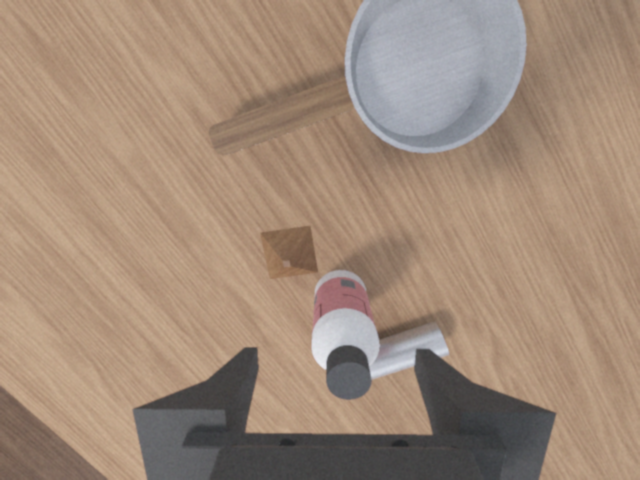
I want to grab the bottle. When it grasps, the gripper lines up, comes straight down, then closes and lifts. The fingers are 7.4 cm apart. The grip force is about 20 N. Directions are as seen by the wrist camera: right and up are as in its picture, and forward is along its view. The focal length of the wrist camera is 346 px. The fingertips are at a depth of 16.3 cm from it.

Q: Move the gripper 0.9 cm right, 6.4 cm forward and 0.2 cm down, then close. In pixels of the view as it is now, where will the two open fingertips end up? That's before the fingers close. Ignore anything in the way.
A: (289, 327) and (402, 328)

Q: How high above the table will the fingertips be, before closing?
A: 9.4 cm

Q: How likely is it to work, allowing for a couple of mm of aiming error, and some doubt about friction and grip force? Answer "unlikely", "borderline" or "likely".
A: unlikely

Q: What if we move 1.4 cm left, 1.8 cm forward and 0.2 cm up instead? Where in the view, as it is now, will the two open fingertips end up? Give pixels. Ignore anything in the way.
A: (237, 342) and (378, 343)

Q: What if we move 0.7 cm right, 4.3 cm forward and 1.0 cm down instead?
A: (282, 349) and (406, 350)

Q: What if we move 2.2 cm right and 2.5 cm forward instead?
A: (306, 342) and (442, 342)

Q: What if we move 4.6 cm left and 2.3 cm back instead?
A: (136, 376) and (317, 377)

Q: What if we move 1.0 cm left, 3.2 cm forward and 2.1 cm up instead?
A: (249, 301) and (381, 302)

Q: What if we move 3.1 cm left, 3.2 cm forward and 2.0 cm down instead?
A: (213, 373) and (344, 374)

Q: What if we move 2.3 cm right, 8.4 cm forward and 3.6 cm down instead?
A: (311, 367) and (414, 368)

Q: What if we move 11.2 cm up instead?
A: (258, 121) and (414, 121)
